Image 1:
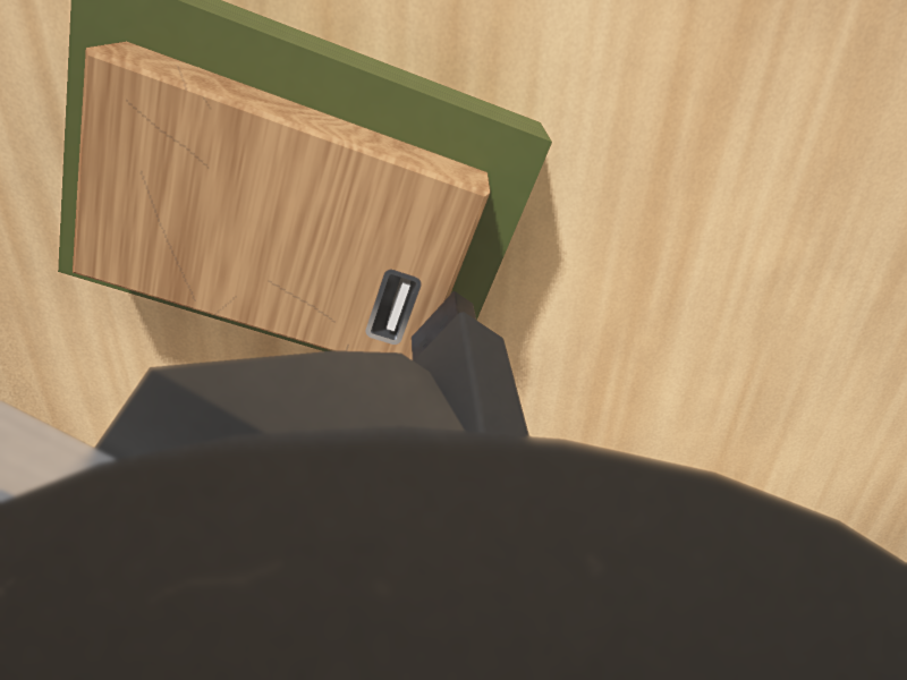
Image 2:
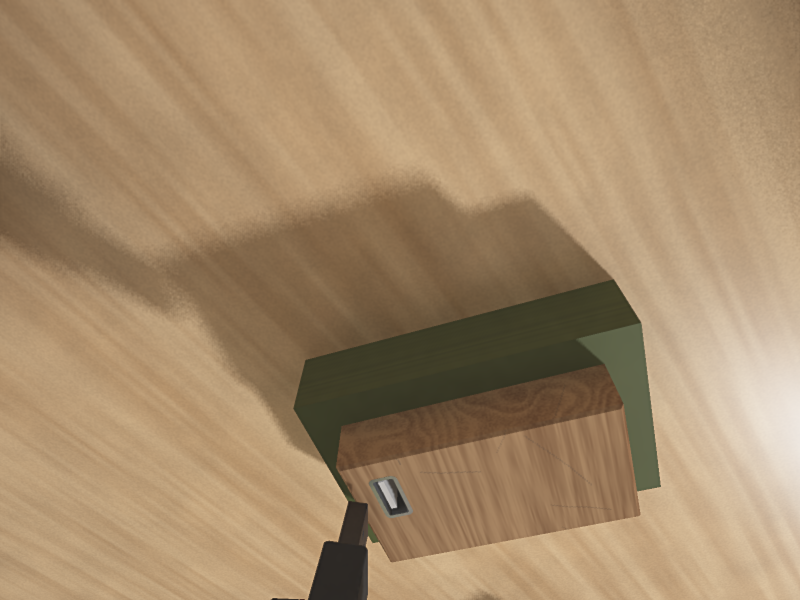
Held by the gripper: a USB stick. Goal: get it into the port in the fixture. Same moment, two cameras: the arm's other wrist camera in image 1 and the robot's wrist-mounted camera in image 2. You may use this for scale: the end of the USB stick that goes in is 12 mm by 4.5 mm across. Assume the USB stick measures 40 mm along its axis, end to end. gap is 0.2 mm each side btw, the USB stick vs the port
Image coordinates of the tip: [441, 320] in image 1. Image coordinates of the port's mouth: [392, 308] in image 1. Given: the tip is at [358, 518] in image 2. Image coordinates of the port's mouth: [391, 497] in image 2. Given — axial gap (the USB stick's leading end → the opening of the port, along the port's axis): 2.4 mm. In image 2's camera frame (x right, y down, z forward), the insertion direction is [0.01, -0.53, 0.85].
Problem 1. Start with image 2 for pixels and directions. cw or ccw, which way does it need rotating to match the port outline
ccw
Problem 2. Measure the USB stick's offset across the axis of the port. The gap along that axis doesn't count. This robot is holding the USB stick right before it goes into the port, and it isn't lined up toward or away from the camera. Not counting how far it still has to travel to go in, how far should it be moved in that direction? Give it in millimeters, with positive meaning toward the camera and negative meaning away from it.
+4.8 mm
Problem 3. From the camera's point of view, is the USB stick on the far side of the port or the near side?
The far side
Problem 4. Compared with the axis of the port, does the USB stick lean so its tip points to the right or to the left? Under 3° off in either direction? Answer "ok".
Right
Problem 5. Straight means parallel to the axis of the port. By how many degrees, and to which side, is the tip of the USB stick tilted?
7° to the right
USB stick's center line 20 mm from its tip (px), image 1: [450, 393]
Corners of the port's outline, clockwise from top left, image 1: [389, 273], [416, 282], [395, 340], [370, 332]
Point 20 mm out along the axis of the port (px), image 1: [380, 368]
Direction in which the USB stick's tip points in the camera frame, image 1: [-0.09, -0.56, 0.82]
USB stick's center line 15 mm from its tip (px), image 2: [343, 580]
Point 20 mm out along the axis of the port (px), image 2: [388, 582]
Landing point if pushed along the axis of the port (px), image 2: [359, 509]
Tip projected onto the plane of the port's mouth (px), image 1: [442, 314]
